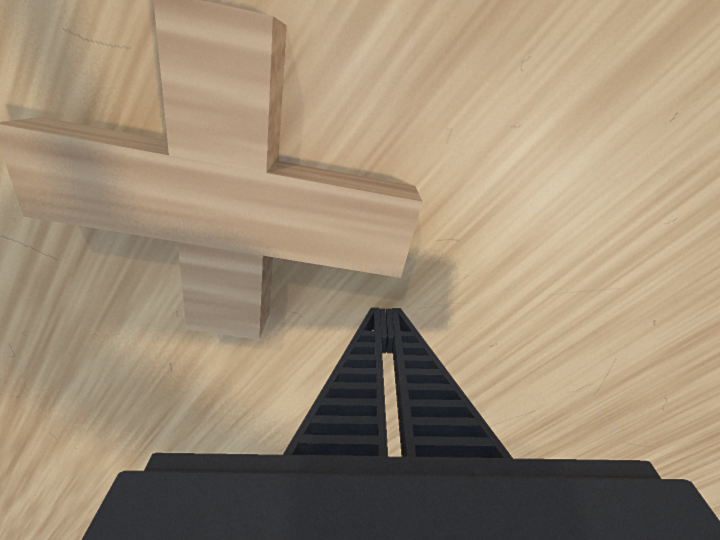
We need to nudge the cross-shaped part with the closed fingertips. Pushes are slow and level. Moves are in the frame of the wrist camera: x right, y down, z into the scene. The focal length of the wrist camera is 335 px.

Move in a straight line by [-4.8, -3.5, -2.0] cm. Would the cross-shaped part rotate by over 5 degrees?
No.
